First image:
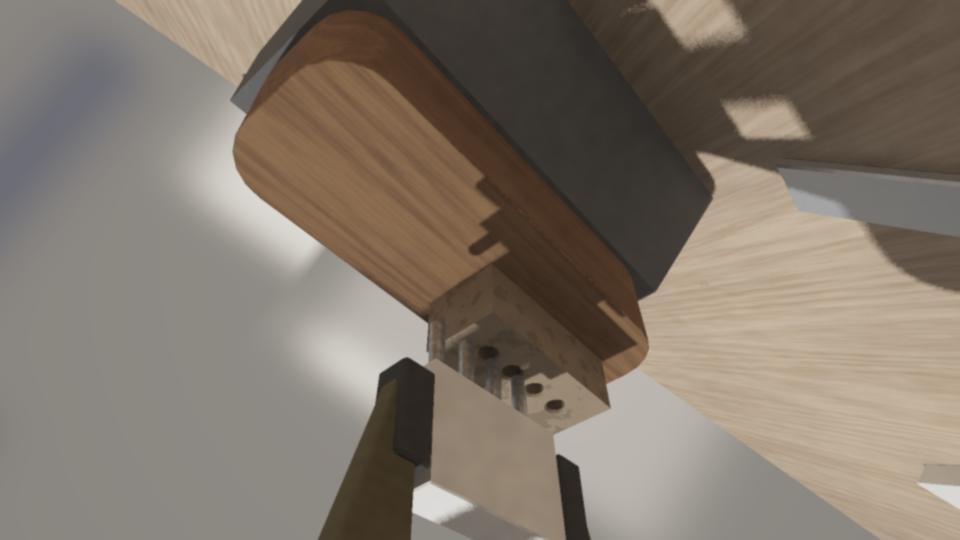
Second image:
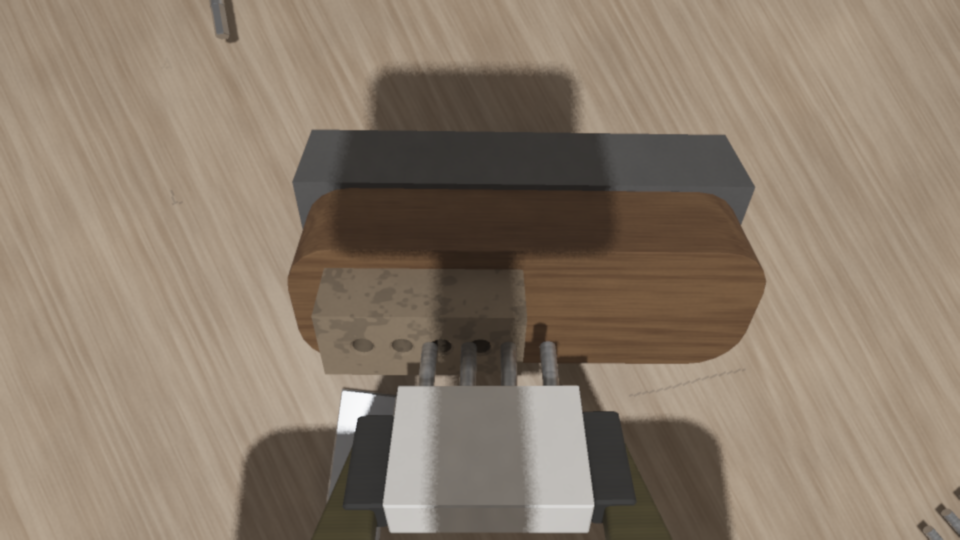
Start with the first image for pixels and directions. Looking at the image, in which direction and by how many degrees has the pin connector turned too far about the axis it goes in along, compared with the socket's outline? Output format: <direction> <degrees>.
counterclockwise 2
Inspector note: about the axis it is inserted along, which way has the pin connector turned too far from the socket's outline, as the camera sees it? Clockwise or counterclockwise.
counterclockwise
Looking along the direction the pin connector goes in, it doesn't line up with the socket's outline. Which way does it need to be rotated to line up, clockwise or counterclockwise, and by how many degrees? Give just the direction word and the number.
clockwise 2
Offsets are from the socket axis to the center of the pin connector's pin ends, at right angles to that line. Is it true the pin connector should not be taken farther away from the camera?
No
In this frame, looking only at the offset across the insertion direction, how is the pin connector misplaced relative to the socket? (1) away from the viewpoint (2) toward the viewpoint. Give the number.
2
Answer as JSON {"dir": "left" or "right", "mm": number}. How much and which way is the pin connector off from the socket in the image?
{"dir": "left", "mm": 9}
